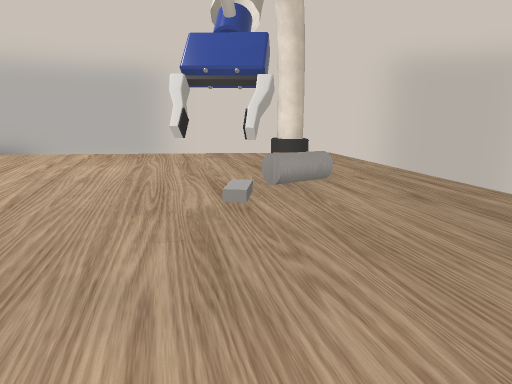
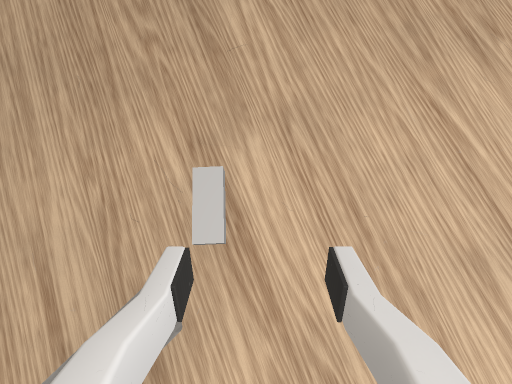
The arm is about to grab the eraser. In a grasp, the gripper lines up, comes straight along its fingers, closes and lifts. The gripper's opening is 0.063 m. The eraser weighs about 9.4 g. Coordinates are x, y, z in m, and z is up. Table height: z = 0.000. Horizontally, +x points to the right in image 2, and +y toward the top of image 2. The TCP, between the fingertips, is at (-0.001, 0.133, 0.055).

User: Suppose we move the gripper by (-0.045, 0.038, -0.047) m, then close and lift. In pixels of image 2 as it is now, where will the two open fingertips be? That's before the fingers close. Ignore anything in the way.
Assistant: (144, 203) and (237, 202)

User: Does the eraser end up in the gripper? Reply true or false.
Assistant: true

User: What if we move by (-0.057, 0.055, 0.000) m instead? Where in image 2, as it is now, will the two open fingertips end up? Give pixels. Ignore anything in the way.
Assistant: (88, 154) and (209, 153)
